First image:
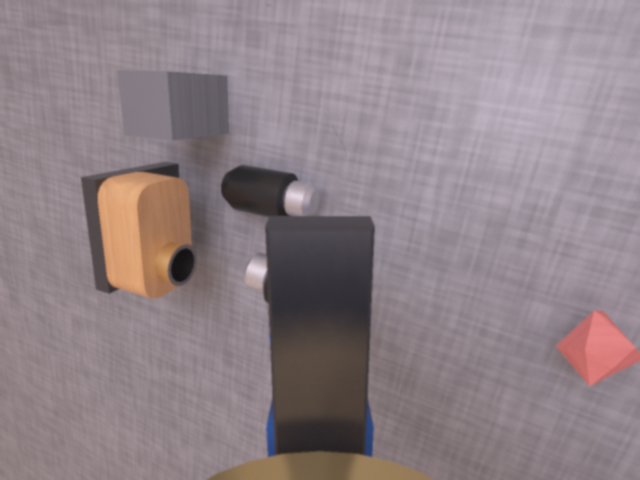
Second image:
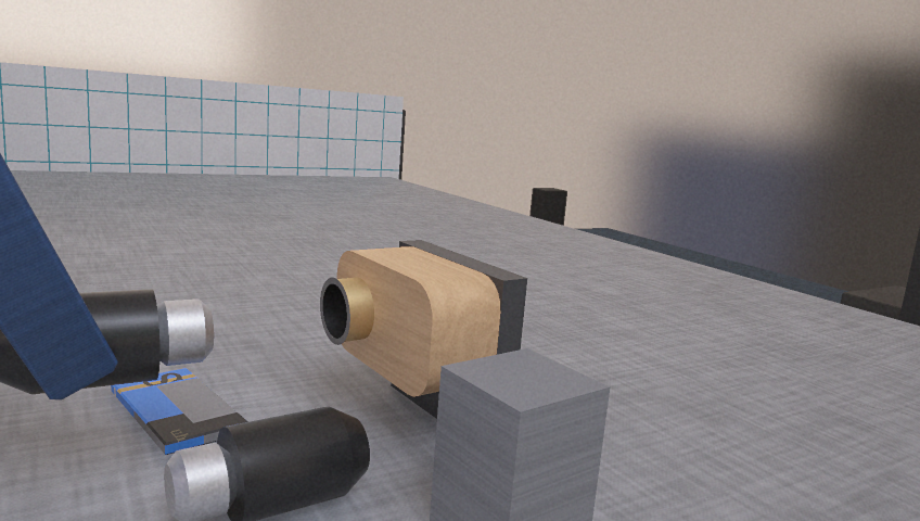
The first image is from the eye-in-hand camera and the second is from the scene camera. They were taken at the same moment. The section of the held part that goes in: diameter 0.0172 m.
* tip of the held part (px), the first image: (251, 268)
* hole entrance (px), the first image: (182, 265)
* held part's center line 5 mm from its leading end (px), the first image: (260, 271)
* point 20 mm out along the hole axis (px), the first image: (215, 273)
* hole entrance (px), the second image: (334, 311)
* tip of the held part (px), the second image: (209, 329)
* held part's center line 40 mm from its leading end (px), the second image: (38, 344)
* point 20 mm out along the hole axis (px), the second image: (274, 318)
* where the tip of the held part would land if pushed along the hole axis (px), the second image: (346, 312)
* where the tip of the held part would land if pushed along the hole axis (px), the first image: (179, 250)
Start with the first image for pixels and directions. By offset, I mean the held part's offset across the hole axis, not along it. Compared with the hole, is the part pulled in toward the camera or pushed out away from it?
Pulled in
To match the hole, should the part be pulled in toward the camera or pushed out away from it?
Pushed out
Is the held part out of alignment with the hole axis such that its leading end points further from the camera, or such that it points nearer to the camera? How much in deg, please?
nearer, 2°
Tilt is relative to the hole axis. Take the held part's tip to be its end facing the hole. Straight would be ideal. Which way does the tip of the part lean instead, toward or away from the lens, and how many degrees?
Toward the lens, 2°
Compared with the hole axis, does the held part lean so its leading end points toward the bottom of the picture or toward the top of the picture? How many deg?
up, 5°
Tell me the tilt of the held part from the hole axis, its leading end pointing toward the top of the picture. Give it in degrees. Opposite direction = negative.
+5
